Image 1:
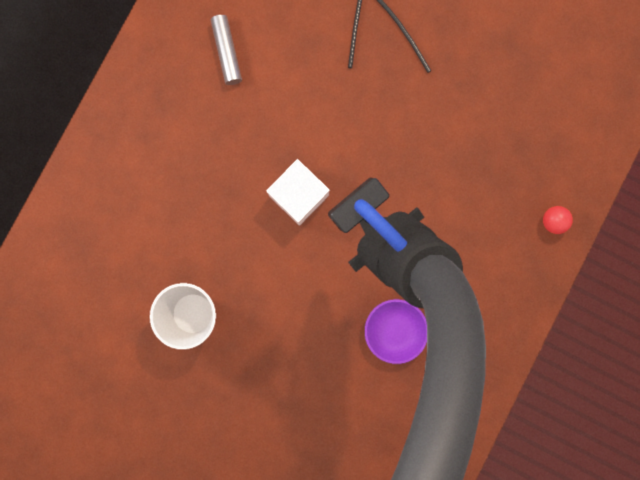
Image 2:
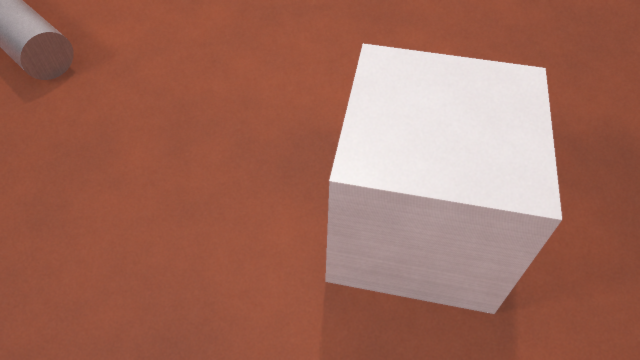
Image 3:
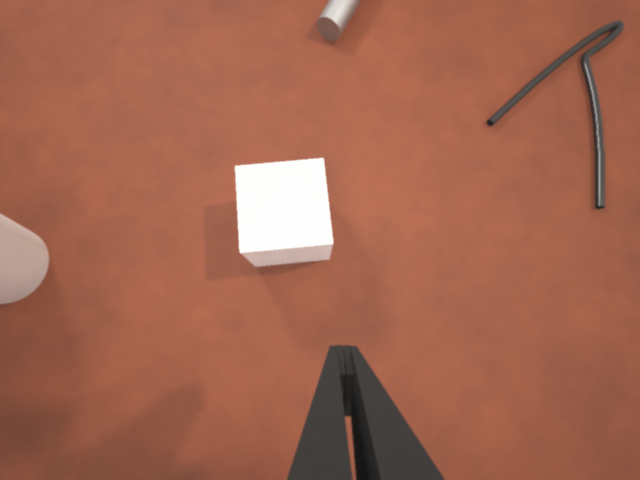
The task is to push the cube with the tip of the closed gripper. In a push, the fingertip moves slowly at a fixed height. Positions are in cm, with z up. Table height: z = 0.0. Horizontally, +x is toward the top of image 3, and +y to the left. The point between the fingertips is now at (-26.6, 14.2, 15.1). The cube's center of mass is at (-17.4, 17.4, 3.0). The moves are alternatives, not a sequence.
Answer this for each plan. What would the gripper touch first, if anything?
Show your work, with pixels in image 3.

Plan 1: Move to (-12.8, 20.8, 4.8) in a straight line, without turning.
Path of the gripper's tip: (342, 364) to (240, 150)
Height above the table: 15.1 cm to 4.8 cm
After 15.6 cm, a finger hits the cube at (248, 179).
Answer: The cube

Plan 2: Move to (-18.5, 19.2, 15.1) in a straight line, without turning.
Path of the gripper's tip: (342, 364) to (220, 159)
Height above the table: 15.1 cm to 15.1 cm
Nothing is in the way.
Answer: Nothing

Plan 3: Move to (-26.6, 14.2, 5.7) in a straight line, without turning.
Path of the gripper's tip: (342, 364) to (331, 346)
Height above the table: 15.1 cm to 5.7 cm
Nothing is in the way.
Answer: Nothing
